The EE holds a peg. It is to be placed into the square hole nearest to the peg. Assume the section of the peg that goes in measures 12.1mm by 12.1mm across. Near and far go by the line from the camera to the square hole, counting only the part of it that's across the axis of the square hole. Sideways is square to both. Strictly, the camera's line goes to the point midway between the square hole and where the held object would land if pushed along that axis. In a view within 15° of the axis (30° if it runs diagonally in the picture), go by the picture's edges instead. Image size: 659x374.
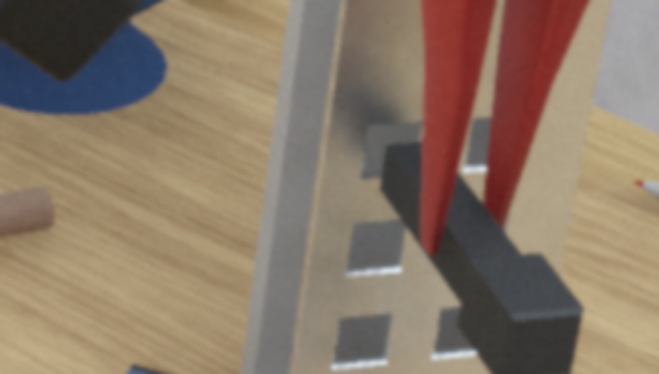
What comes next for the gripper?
It's lined up and straight, so slide it straight in.
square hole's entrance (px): [392, 150]
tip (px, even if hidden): [406, 164]
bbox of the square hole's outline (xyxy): [362, 122, 423, 177]
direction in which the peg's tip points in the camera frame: [-0.28, -0.39, 0.88]
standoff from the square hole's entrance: 6.8 mm
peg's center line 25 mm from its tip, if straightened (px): [449, 221]
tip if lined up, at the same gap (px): [404, 165]
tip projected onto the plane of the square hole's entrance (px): [395, 149]
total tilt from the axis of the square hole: 0°
